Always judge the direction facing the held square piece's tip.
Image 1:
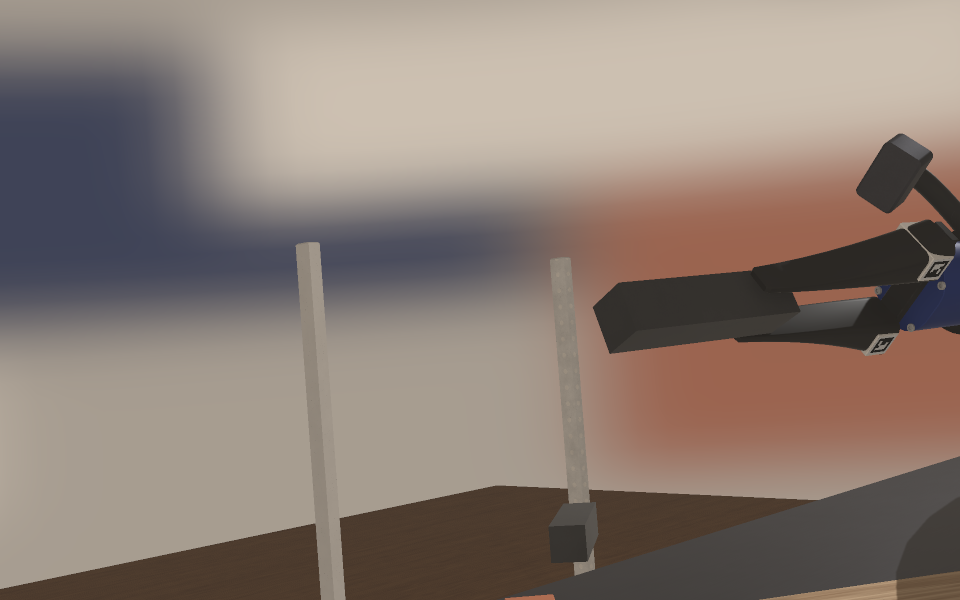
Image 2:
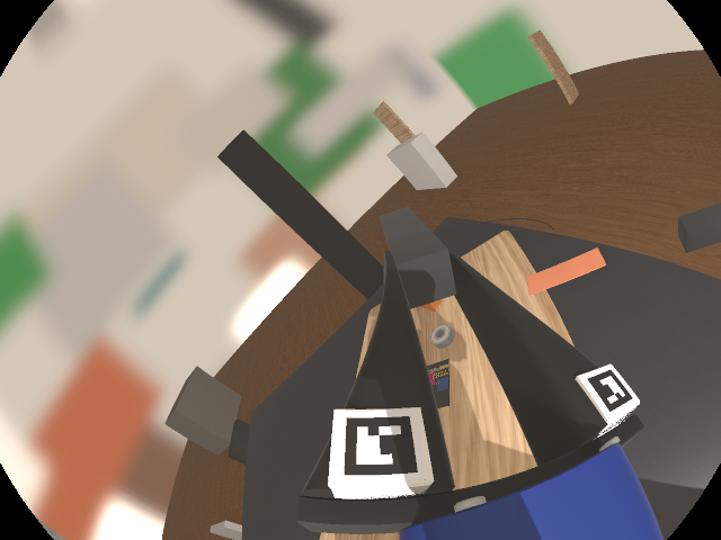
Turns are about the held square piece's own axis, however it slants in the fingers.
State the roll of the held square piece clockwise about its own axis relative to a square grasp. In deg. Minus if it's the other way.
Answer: 19.1
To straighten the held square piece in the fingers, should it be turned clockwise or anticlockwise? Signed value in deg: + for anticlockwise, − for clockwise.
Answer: 19.1
